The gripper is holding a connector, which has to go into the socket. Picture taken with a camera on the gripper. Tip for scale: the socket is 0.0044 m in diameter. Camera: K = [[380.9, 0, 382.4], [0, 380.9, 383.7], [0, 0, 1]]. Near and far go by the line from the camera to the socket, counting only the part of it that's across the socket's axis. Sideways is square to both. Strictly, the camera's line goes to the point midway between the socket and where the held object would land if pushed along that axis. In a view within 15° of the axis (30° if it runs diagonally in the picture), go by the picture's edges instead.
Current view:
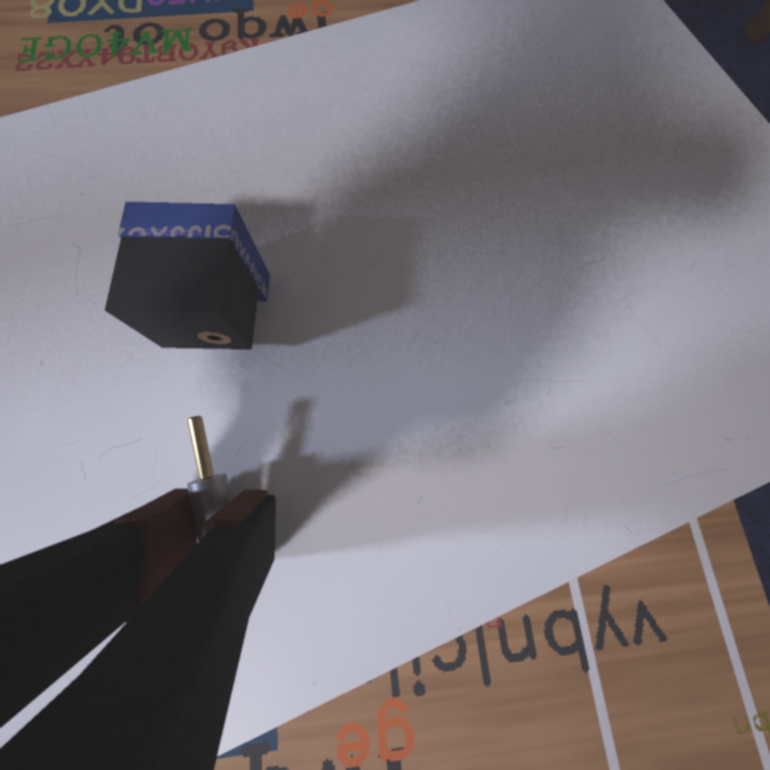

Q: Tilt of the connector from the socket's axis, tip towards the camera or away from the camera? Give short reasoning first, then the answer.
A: If it were straight, the connector would be seen about 81° from end-on
It's seen about 89° from end-on
Its back end leans 89 - 81 = 8° away from the camera, so its tip points towards the camera
Answer: Towards
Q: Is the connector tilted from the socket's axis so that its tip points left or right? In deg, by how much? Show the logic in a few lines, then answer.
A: Tip at [194, 416]
20 mm back along its center line: [208, 485]
If it were straight, that would be at [183, 489]
The difference has a component of 24.3 px right
At about 4.0 px/mm, that's 24.3 / 4.0 = 6.1 mm
Its back end leans asin(6.1 / 20) = 18° that way, so its tip points left
Answer: Left, 18 degrees
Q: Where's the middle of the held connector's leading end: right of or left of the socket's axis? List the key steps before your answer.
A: Tip at [194, 416], socket at [214, 338]
Gap along the axis ≈ 23.7 mm
Pushed straight in, it lands at [205, 338]
Its miss has a component of 8.8 px left
Scale that way ≈ 3.69 px/mm
Offset = 8.8 / 3.69 = 2.4 mm
Answer: Left
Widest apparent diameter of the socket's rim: 16 px
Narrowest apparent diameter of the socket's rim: 5 px
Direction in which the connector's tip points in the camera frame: [-0.20, -0.98, 0.01]
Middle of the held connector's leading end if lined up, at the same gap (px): [203, 416]
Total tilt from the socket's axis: 19 degrees
